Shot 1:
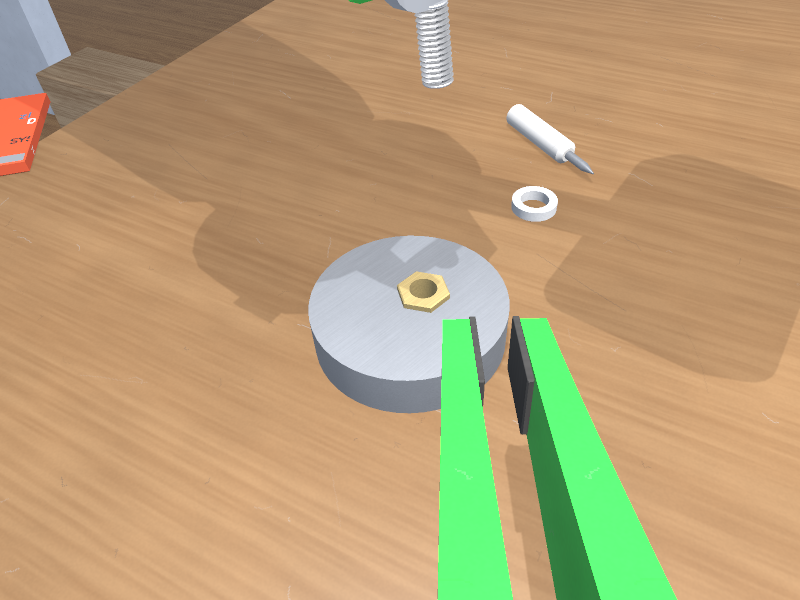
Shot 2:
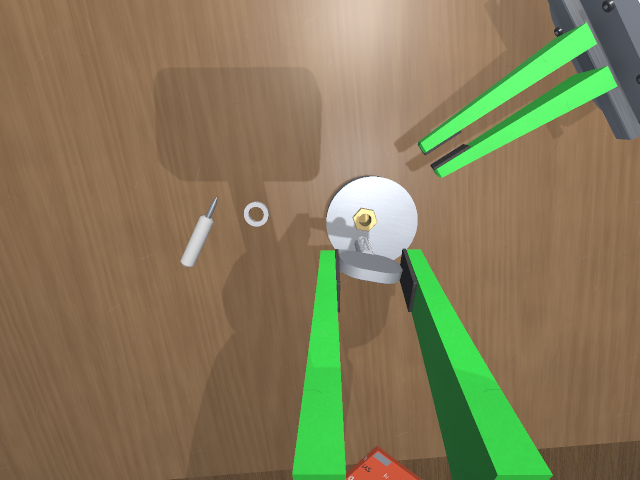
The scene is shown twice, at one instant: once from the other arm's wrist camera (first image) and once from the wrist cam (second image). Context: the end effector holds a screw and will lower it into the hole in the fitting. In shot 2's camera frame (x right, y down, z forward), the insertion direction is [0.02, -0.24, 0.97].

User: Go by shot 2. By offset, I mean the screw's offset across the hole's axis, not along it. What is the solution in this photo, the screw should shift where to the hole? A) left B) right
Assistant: B

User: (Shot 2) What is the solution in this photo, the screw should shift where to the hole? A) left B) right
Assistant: B

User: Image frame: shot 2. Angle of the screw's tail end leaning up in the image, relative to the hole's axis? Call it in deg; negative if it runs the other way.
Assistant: -6

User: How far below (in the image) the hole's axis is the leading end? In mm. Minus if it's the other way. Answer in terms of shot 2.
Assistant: 0

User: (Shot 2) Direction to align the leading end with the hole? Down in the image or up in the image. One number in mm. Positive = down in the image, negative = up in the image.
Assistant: 0

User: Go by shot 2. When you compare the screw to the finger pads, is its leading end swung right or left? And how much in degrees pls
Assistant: 0°
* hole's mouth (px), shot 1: (423, 288)
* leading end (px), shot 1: (437, 82)
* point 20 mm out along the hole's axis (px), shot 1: (422, 239)
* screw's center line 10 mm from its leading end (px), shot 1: (434, 41)
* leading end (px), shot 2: (362, 243)
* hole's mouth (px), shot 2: (365, 220)
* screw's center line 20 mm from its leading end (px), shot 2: (367, 259)
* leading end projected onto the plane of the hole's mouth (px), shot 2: (352, 220)
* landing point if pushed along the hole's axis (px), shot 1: (437, 272)

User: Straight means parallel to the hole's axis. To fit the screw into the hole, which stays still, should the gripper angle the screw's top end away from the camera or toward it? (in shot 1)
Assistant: Angle the top end 3 degrees toward the camera.

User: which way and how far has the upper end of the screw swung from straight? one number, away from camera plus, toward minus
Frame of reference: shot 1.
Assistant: +3°
